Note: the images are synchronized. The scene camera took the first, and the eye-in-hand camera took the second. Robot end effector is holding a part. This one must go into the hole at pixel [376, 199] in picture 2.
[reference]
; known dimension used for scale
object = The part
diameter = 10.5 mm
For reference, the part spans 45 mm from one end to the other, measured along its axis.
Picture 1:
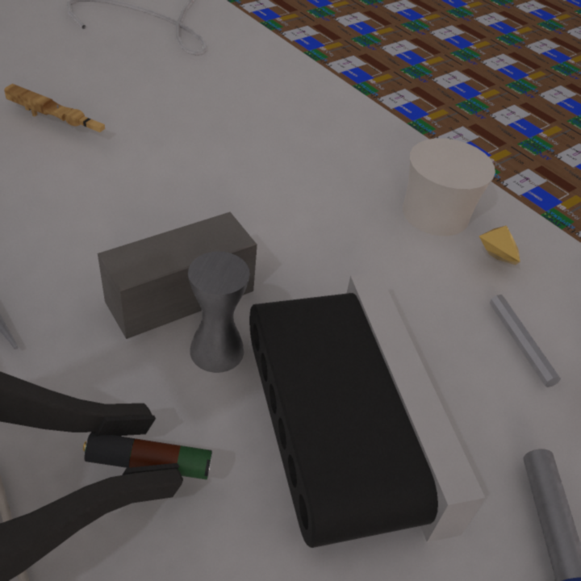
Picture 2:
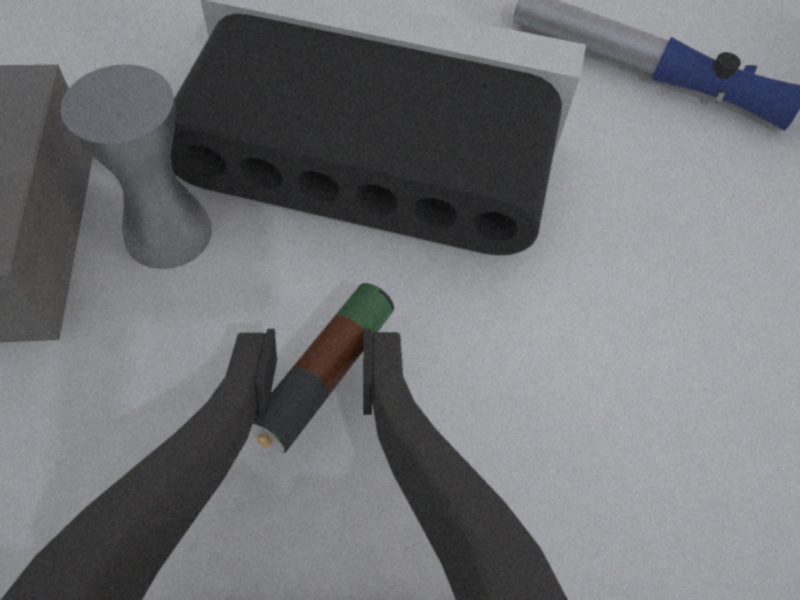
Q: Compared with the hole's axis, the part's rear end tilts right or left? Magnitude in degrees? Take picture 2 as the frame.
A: Left, 18.1°
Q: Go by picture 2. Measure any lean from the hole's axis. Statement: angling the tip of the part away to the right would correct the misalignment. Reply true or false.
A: false
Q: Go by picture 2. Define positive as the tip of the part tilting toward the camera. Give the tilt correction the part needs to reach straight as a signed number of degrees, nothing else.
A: 2.1
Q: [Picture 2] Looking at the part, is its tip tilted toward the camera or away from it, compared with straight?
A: away
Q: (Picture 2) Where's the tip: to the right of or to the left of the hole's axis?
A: Right
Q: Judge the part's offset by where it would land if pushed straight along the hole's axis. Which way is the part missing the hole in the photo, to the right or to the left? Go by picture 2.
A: It's missing it to the right.
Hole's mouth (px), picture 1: (282, 433)
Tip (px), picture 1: (210, 465)
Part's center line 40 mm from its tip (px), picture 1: (99, 448)
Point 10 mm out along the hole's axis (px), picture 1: (256, 437)
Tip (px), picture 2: (376, 298)
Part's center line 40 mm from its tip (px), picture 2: (277, 424)
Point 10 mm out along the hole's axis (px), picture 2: (366, 229)
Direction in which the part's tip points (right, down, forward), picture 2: [0.52, -0.68, 0.52]
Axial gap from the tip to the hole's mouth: 28.6 mm
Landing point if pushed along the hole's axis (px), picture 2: (405, 207)
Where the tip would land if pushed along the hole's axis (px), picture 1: (286, 452)
